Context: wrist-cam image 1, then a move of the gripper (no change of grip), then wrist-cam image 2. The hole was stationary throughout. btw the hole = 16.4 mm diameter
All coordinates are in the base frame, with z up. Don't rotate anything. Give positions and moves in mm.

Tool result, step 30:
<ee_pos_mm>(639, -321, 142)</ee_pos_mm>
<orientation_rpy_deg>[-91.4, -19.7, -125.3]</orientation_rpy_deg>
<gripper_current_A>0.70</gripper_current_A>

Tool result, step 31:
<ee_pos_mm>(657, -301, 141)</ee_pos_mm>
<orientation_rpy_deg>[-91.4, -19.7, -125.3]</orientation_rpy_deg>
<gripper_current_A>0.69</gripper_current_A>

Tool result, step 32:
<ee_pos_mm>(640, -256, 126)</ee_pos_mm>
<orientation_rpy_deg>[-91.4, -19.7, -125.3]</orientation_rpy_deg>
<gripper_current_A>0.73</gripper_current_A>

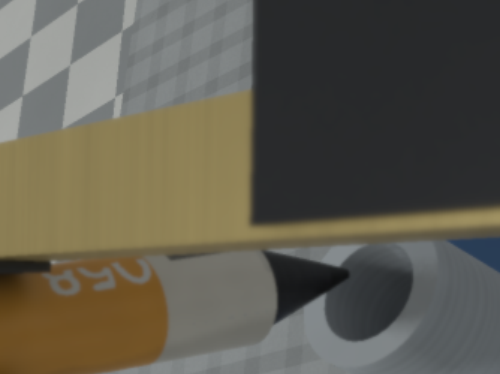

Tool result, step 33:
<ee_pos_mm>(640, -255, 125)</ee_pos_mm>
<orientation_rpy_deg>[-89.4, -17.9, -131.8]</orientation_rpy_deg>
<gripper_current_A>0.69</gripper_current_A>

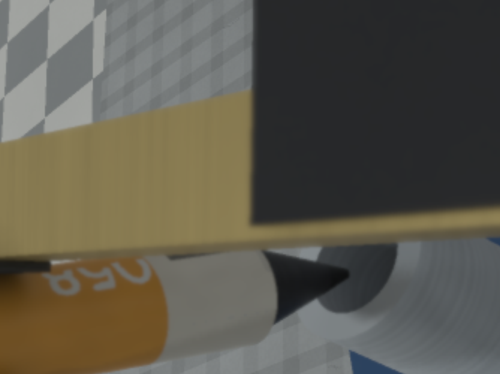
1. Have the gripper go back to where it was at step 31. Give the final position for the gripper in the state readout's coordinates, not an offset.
(657, -301, 141)
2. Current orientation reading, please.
[-89.4, -17.9, -131.8]
